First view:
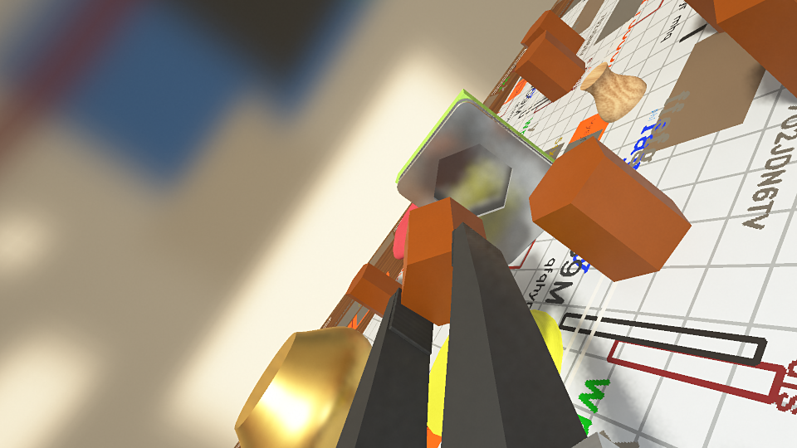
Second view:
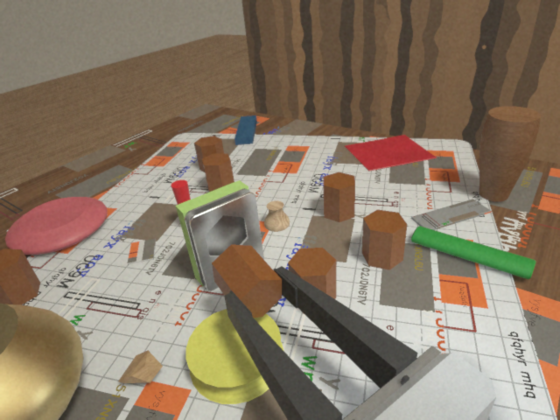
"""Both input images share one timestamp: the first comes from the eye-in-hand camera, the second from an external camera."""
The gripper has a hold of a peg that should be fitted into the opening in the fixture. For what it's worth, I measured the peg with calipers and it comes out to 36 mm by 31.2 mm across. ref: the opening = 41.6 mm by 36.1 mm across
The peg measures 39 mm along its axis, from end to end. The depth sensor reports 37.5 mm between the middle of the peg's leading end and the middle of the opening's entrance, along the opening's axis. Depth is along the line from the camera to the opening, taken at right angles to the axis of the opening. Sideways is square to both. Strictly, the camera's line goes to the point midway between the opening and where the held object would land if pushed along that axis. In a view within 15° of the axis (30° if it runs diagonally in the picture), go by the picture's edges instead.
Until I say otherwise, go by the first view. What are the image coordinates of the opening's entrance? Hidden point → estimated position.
(472, 184)

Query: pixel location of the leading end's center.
(442, 232)

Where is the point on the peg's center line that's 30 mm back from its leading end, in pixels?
(445, 275)

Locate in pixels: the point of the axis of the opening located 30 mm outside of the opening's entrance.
(474, 208)

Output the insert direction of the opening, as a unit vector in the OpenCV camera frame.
[0.11, -0.43, 0.90]

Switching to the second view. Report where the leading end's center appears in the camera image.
(233, 263)

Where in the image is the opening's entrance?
(227, 236)

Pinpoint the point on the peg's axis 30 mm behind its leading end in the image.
(254, 290)

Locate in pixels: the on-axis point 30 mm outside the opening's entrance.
(247, 255)

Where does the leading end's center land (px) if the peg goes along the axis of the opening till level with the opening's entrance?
(209, 239)

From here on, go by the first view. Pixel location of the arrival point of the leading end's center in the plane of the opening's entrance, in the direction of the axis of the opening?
(444, 200)

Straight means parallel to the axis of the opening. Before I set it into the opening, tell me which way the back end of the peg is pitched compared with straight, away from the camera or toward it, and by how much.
Away from the camera by 6°

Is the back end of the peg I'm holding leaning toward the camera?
No.

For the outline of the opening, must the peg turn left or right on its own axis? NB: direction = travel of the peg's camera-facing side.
left

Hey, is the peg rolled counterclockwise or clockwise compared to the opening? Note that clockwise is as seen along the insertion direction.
clockwise

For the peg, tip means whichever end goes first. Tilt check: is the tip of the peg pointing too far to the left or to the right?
left

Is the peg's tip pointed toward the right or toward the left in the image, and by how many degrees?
Toward the left, 3°

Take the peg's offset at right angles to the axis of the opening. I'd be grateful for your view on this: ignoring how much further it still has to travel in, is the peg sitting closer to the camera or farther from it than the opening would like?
farther
